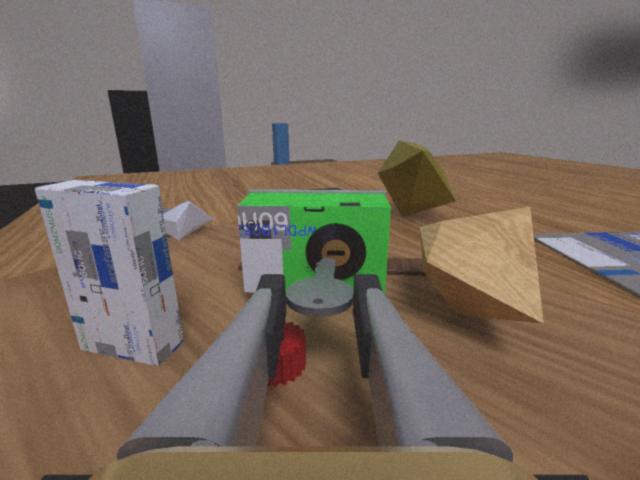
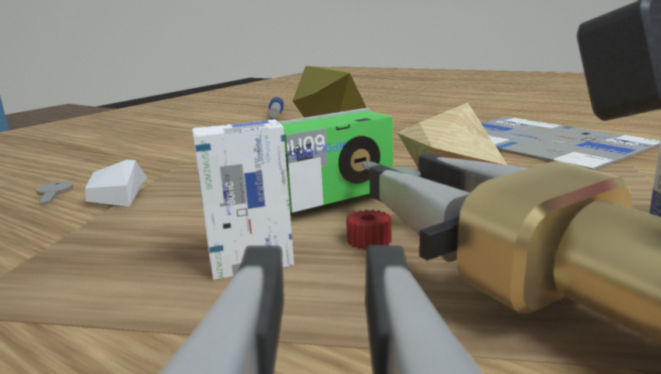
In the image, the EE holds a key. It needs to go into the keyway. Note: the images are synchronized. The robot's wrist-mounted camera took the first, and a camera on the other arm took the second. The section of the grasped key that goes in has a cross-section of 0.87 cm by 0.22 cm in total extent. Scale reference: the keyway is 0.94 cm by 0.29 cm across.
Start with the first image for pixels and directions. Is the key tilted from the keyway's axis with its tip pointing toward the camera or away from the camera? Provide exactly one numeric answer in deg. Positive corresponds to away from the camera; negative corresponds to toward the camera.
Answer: 2
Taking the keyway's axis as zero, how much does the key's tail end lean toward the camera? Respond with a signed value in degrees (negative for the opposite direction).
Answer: 2
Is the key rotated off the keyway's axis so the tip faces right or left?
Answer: Right
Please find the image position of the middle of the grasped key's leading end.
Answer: (326, 259)
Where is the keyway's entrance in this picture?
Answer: (335, 253)
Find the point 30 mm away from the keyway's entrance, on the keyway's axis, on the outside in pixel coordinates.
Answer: (335, 279)
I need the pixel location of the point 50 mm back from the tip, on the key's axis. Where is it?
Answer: (316, 312)
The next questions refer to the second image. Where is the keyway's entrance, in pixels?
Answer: (360, 160)
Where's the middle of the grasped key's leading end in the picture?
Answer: (363, 163)
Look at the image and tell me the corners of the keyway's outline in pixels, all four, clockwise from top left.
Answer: (354, 159), (366, 156), (366, 161), (354, 163)
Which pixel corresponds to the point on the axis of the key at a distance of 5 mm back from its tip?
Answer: (367, 165)
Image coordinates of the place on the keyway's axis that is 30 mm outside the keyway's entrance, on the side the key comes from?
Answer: (387, 170)
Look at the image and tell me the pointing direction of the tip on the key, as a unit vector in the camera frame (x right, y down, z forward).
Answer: [-0.46, -0.23, 0.86]
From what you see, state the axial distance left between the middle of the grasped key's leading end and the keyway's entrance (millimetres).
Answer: 10.7 mm
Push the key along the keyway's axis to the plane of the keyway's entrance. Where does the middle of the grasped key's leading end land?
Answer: (354, 160)
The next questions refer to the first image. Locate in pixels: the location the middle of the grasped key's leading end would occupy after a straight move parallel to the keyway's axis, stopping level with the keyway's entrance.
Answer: (327, 251)
